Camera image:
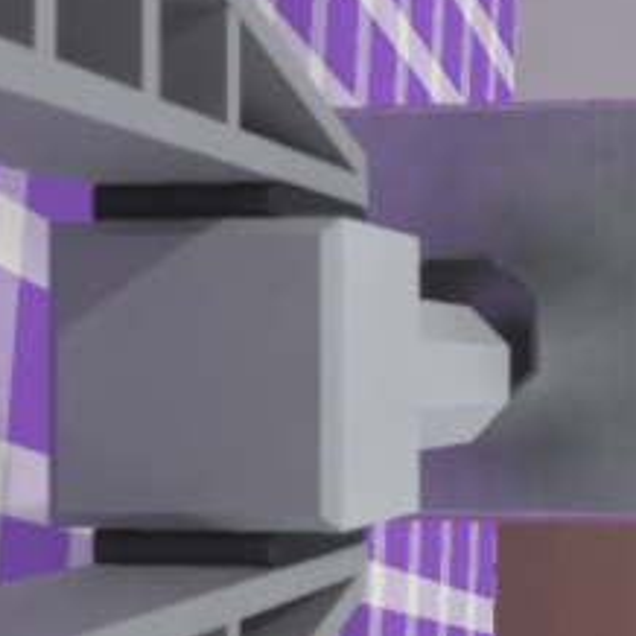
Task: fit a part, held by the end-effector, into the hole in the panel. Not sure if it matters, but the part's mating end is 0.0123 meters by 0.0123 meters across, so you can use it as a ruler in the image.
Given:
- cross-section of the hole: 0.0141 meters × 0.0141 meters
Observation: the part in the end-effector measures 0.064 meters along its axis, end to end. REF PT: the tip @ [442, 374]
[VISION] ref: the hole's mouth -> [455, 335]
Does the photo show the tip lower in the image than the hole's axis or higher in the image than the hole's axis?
Lower
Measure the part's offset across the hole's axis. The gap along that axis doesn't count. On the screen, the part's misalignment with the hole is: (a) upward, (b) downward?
(b) downward
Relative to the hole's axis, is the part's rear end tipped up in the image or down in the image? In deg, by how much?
Up, 1°
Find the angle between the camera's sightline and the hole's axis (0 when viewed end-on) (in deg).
13°
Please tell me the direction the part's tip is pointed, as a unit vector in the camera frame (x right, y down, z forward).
[0.20, 0.00, 0.98]
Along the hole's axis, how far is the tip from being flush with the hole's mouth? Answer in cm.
Hard to tell from nearly end-on: roughly 0 to 0.3 cm. A side view would help.
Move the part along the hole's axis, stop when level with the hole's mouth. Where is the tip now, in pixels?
[443, 374]
